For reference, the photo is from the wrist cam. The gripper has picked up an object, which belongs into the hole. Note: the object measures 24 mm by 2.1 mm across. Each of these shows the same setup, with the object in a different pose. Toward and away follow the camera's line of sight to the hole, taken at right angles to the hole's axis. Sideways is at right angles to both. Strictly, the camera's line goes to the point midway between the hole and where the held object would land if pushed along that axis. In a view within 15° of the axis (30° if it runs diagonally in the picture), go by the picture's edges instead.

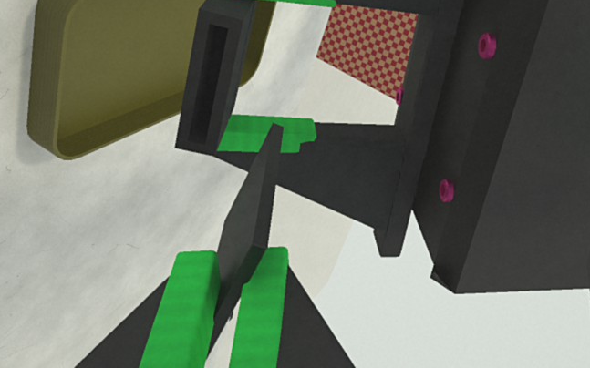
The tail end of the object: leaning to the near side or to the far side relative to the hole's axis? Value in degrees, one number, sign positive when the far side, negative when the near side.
0
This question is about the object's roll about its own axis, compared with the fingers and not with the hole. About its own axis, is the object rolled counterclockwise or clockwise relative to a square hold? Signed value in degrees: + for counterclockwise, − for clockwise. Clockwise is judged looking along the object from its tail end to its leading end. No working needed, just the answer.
-26
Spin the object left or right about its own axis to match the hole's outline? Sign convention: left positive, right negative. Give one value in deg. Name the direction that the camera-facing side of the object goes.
11
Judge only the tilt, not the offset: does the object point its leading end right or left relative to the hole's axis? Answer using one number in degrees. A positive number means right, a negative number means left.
-2

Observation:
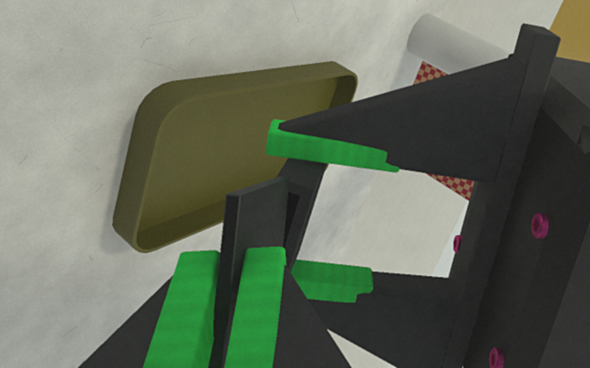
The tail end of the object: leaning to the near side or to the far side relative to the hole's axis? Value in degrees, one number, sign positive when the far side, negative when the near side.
-19
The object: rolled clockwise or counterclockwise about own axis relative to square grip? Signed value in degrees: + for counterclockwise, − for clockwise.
-7
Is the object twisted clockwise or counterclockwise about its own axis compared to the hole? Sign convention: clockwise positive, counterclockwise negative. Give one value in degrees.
-14

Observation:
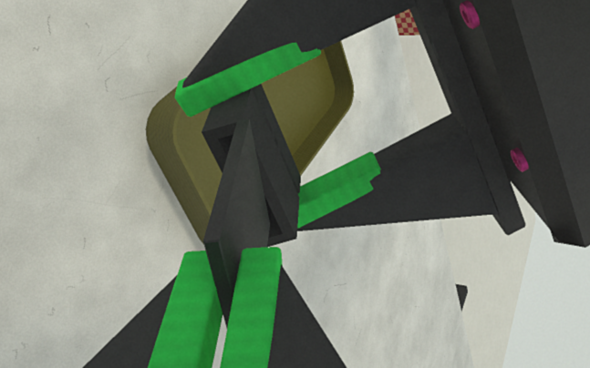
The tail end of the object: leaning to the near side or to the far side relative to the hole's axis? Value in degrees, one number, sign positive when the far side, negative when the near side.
0
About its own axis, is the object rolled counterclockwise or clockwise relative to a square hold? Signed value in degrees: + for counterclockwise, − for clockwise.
5
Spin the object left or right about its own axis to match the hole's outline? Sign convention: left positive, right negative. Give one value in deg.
12
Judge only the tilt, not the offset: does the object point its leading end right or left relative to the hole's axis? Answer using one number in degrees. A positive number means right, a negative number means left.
0

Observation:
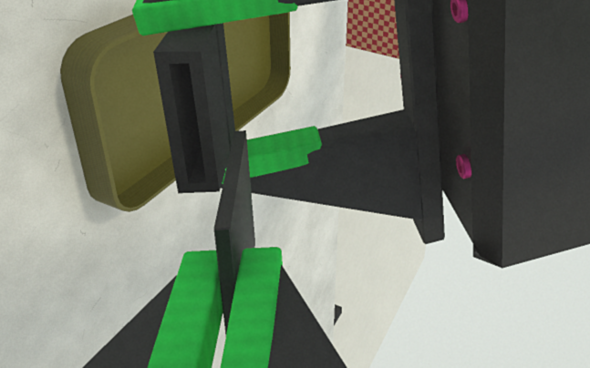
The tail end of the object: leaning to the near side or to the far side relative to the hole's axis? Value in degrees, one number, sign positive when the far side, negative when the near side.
-8
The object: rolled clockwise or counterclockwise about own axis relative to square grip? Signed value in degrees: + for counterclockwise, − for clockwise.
0
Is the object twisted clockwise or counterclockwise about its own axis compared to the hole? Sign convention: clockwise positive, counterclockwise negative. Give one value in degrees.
0
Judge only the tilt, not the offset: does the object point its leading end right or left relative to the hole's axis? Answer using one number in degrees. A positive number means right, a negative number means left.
-1

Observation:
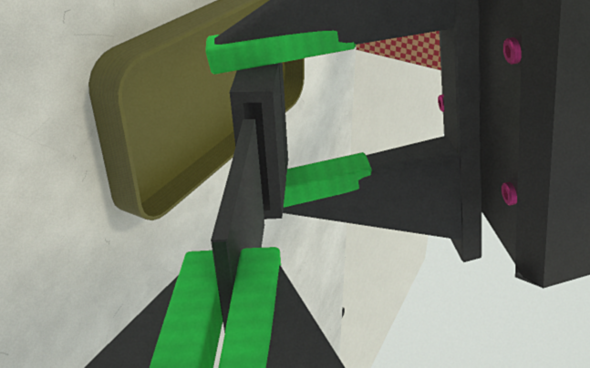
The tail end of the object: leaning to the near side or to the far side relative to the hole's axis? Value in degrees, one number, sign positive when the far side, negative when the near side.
0
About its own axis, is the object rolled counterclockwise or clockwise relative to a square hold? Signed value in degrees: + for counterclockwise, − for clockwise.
0
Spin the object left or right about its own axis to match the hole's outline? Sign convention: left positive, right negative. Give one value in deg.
0
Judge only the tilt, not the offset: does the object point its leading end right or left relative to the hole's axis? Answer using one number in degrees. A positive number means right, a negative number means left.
0

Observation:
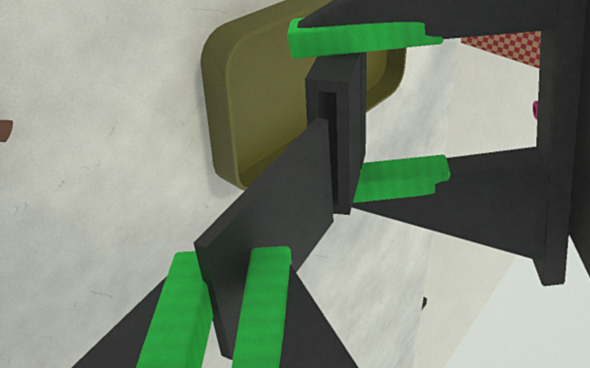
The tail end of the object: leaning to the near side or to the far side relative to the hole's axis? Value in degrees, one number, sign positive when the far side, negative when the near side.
9
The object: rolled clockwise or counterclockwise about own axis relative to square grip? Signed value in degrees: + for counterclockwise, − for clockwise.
2
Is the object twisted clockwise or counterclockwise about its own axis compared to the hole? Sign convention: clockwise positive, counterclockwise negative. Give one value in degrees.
0
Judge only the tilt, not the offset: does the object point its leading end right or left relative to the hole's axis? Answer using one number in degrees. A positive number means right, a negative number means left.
15

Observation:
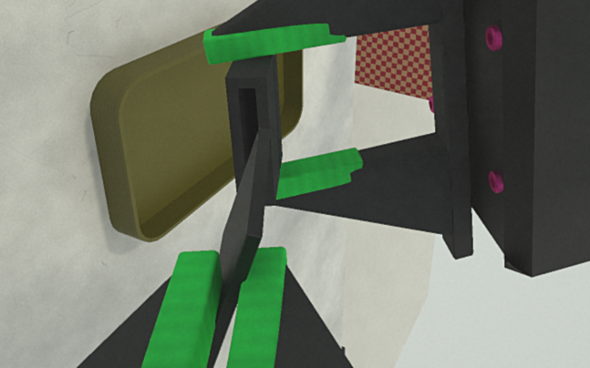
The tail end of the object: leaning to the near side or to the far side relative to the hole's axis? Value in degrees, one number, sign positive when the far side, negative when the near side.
-1
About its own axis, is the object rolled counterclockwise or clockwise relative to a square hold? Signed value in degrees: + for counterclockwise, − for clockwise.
-21
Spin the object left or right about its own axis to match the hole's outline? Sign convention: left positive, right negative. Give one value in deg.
21
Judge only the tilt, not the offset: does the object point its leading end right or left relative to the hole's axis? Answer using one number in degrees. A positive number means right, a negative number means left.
-3

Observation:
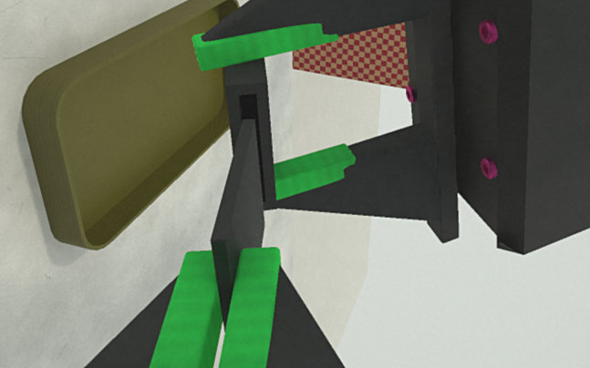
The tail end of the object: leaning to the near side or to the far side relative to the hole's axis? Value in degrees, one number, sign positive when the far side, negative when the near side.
2
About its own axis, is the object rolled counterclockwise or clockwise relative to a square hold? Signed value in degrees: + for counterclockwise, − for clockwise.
0
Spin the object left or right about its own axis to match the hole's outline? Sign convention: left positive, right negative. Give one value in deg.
0
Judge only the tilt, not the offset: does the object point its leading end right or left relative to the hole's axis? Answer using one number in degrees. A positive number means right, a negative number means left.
8
